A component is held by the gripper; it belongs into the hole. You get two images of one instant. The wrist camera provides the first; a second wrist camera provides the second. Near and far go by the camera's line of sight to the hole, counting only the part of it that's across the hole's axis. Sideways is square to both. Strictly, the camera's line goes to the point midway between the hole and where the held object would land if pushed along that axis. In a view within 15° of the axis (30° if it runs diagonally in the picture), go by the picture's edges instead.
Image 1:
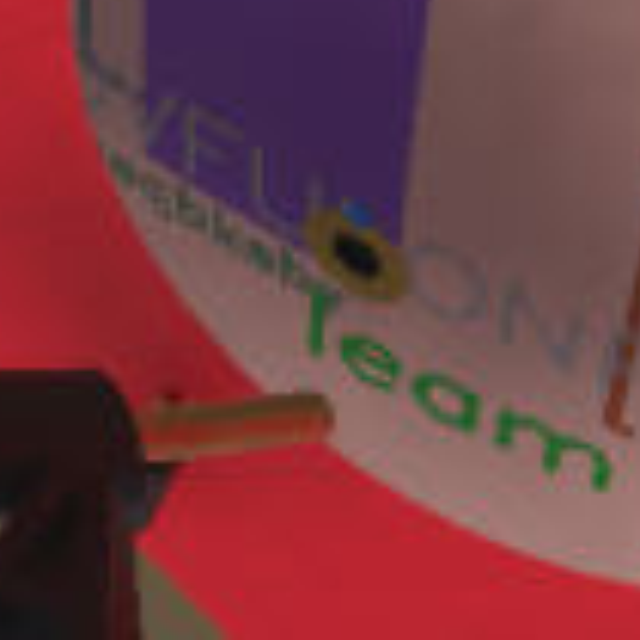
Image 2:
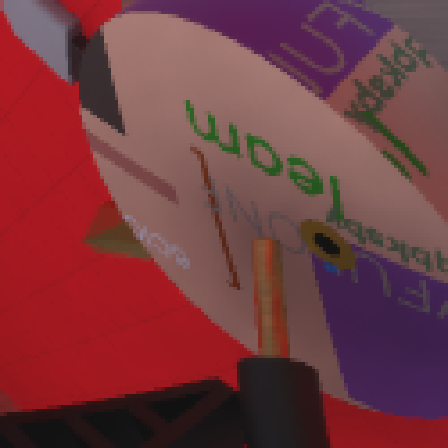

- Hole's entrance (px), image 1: (356, 256)
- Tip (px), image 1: (325, 413)
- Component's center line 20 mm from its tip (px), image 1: (85, 440)
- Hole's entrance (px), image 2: (327, 244)
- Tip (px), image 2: (266, 240)
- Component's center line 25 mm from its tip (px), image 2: (284, 424)
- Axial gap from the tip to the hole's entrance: 9.8 mm
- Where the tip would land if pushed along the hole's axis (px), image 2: (301, 196)
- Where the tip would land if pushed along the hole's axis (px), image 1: (386, 338)
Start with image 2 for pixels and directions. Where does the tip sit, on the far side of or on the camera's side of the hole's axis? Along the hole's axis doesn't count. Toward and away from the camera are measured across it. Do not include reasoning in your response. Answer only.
Camera's side
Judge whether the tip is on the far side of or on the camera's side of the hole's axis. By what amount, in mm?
Camera's side, 5.9 mm
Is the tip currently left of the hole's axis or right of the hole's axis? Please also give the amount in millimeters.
Left, 6.8 mm
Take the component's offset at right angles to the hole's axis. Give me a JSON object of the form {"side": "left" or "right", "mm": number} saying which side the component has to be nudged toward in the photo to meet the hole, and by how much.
{"side": "right", "mm": 6.8}
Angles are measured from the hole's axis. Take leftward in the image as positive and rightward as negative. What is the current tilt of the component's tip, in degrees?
33°
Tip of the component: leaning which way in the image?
Left
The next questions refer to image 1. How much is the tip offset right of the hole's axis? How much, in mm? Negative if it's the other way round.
+5.7
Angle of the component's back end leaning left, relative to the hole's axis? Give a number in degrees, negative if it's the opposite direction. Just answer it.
+33
